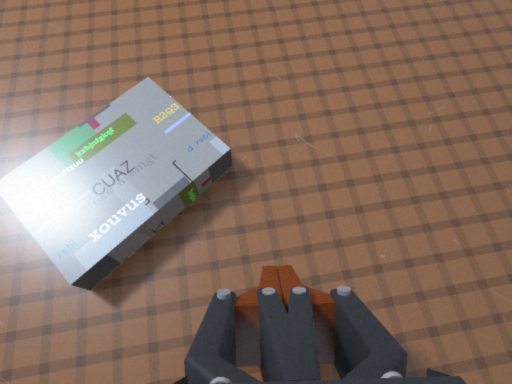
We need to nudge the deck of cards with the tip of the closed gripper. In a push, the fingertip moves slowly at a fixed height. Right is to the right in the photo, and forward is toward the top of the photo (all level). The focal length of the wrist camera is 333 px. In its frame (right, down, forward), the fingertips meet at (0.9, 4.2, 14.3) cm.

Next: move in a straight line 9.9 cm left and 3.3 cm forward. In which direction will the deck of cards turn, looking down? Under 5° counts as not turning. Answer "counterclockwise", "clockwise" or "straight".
clockwise

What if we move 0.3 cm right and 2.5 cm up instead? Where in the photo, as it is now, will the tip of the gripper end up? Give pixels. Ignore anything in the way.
(289, 280)

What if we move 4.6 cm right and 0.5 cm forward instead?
(381, 277)

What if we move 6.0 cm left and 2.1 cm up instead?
(120, 282)

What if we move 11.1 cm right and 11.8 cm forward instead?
(465, 76)
